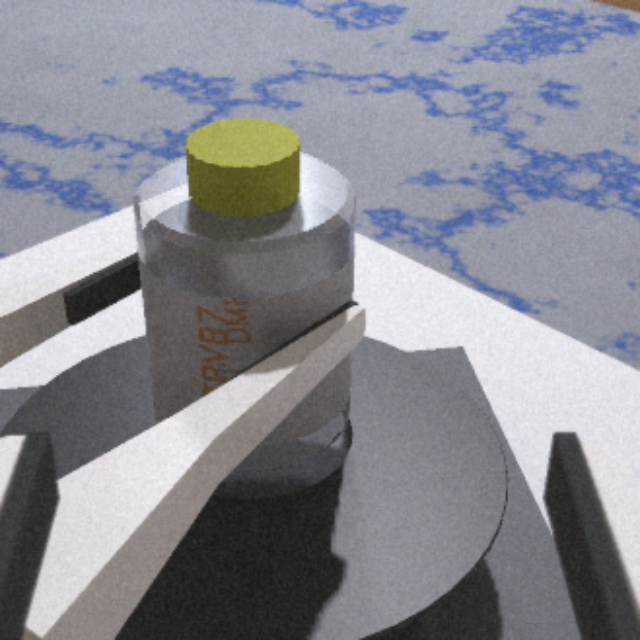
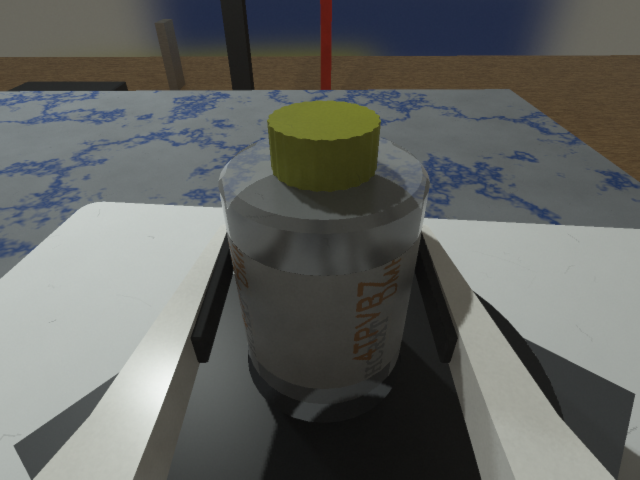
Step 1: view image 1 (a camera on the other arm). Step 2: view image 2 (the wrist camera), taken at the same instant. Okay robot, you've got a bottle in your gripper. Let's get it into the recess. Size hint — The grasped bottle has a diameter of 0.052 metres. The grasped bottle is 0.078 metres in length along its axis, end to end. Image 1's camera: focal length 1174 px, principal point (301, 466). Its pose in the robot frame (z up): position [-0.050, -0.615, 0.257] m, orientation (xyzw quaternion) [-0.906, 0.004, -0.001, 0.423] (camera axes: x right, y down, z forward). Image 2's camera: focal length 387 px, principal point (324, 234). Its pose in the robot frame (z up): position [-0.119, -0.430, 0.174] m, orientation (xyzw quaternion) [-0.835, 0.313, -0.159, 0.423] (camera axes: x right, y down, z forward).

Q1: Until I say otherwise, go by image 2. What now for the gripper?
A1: It's lined up and straight, so guide it straight in.
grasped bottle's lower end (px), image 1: (252, 414)
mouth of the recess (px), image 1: (253, 432)
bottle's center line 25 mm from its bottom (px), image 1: (249, 336)
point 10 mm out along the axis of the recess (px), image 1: (252, 403)
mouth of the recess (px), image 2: (324, 348)
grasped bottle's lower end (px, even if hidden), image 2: (324, 336)
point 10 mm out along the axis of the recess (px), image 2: (324, 330)
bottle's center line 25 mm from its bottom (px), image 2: (324, 284)
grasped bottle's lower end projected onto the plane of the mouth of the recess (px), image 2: (324, 348)
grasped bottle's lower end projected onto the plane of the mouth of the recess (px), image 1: (253, 432)
